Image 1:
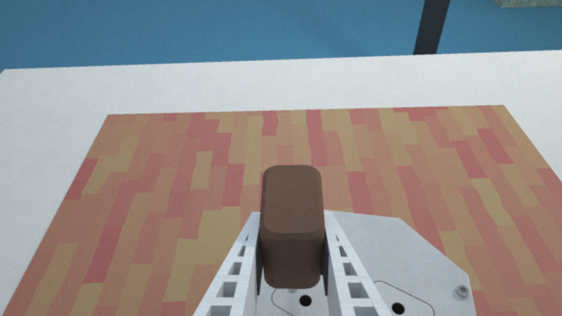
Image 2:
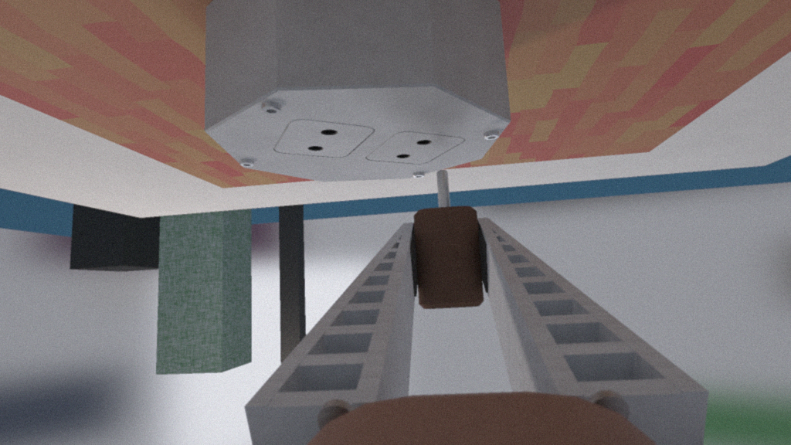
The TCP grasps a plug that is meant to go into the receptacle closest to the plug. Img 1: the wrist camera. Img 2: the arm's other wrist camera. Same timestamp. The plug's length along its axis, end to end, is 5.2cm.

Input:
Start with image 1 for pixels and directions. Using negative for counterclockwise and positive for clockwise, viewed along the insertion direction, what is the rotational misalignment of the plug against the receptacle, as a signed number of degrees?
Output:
-31°
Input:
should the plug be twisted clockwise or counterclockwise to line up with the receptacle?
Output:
clockwise
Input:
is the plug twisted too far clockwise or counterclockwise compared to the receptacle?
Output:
counterclockwise
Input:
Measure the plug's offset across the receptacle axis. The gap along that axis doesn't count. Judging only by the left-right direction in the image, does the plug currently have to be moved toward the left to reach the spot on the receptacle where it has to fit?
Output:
No
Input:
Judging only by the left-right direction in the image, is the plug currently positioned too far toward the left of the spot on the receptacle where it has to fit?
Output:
Yes
